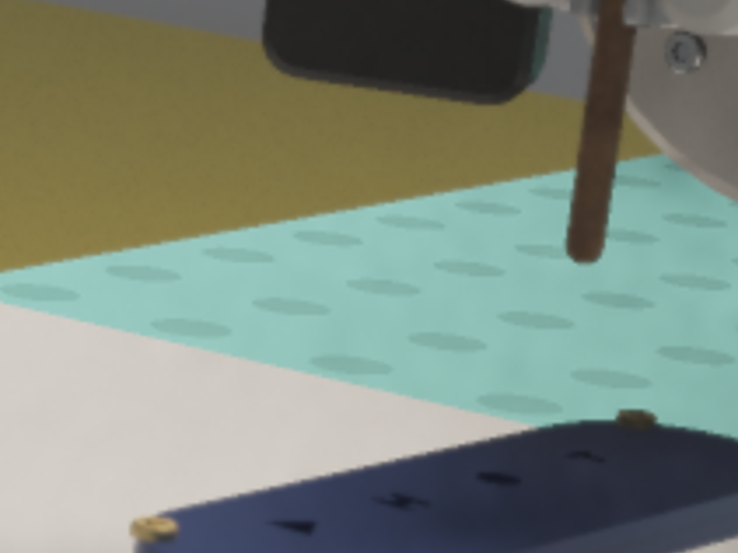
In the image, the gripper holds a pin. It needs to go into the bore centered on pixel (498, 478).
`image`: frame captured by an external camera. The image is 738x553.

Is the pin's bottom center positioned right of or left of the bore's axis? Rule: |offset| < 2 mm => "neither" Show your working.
Bottom at [581, 264], bore at [498, 478]
Gap along the axis ≈ 24.7 mm
Pushed straight in, it lands at [554, 490]
Its miss has a component of 57.3 px right
Scale that way ≈ 9.39 px/mm
Offset = 57.3 / 9.39 = 6.1 mm
Answer: right
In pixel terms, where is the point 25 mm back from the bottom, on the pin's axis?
[616, 28]
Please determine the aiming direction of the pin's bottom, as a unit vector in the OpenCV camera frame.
[-0.13, 0.98, 0.17]
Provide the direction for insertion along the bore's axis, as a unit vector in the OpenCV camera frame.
[-0.10, 0.97, 0.20]
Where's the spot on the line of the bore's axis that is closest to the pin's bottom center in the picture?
[524, 253]
